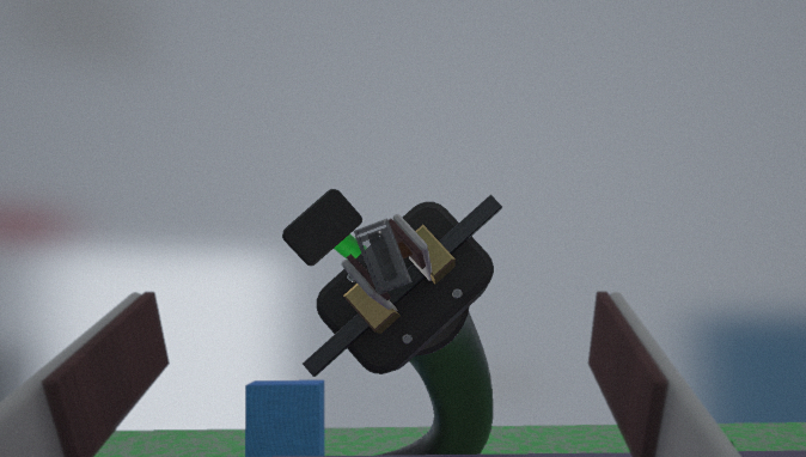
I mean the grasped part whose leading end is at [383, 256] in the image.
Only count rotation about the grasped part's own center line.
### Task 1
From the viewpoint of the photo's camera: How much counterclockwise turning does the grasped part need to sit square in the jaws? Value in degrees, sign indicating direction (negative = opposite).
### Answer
+21
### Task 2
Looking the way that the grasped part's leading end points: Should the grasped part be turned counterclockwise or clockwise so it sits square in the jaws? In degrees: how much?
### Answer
21° clockwise
